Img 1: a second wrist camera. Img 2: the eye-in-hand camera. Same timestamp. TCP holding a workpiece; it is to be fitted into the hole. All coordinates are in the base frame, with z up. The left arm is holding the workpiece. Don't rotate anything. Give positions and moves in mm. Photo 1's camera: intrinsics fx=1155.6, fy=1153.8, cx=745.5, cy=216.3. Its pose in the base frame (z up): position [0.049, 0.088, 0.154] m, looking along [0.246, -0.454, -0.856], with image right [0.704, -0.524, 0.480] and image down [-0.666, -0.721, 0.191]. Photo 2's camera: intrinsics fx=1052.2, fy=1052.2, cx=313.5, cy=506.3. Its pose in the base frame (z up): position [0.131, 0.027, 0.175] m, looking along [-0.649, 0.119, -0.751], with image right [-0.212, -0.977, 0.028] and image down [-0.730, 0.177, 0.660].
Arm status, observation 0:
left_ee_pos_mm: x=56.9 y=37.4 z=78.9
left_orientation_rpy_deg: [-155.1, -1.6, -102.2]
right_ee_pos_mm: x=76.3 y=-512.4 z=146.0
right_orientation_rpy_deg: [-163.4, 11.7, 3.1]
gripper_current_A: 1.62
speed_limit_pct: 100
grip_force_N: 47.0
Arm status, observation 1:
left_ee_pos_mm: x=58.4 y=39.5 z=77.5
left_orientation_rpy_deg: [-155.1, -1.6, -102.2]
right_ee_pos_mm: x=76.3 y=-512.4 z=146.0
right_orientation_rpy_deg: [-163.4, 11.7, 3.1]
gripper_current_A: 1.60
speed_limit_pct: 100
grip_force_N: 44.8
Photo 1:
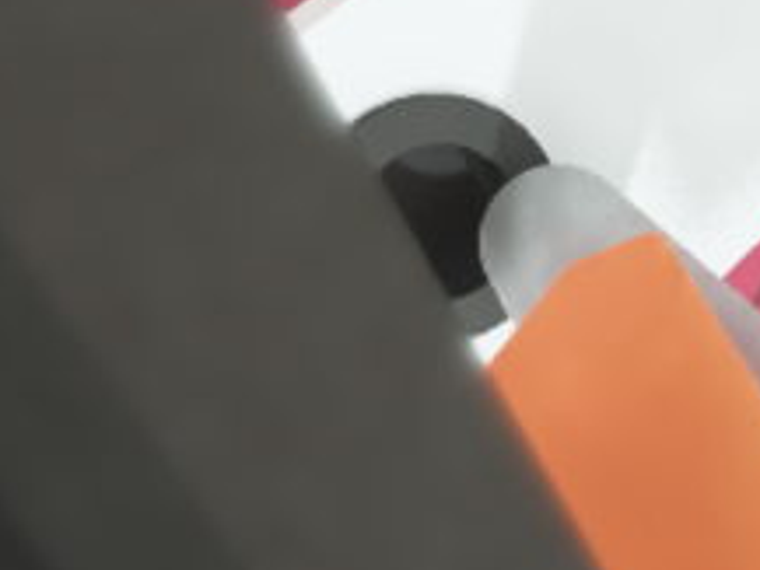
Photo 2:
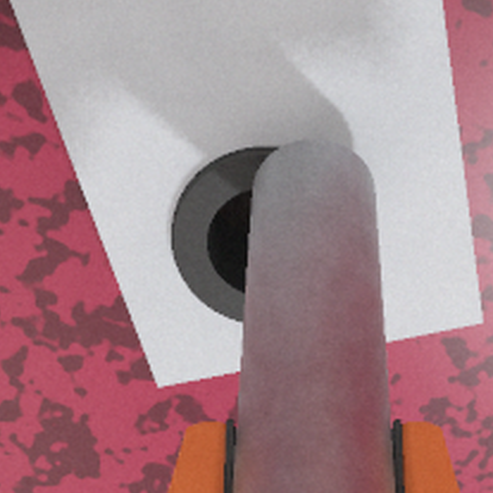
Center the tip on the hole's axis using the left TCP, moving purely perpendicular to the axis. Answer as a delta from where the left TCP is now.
x=-8.5 y=9.2 z=0.0
